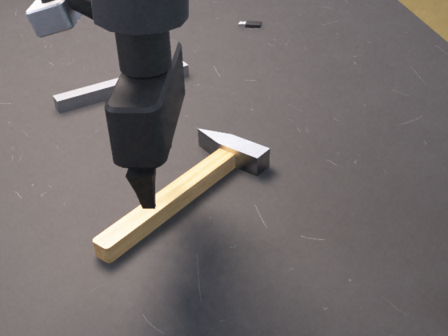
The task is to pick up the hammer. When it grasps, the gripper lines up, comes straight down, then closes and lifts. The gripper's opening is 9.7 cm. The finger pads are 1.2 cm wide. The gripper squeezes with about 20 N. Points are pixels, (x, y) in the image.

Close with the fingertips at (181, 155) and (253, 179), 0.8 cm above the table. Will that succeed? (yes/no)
yes
